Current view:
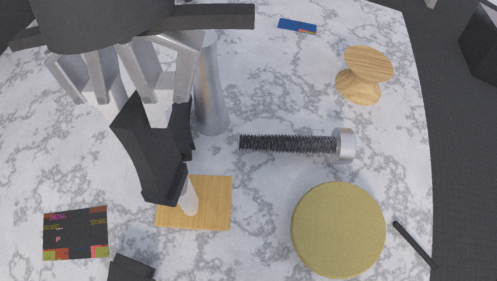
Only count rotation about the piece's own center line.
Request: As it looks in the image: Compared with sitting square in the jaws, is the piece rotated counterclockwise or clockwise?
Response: clockwise

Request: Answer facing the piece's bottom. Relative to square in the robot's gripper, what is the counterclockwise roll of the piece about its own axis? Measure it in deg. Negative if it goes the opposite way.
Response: 8

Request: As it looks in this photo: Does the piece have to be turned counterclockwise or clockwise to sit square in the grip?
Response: counterclockwise
